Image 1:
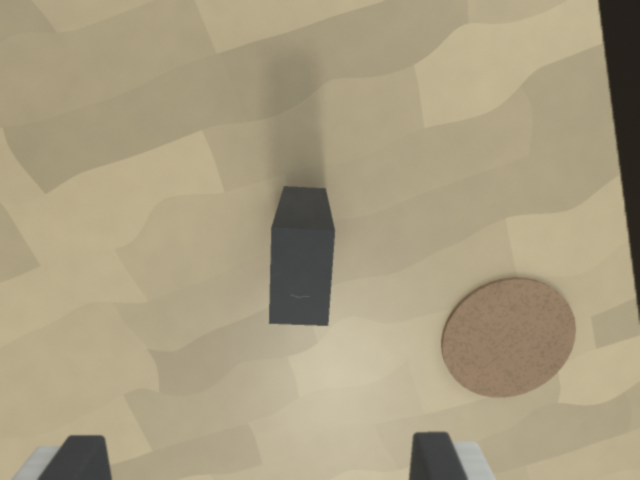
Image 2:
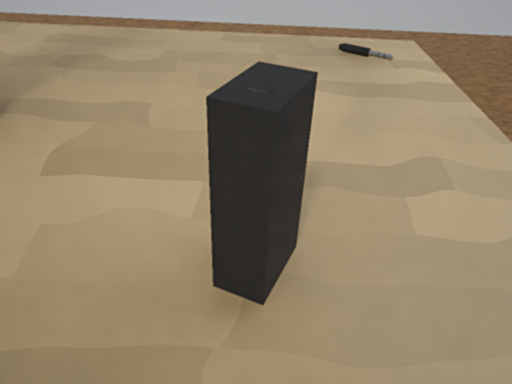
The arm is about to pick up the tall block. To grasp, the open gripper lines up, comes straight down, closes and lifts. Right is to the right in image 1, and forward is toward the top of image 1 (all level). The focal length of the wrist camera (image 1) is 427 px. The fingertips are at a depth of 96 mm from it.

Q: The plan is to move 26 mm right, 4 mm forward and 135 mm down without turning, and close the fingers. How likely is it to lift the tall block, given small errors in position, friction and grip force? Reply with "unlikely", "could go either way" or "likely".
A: could go either way
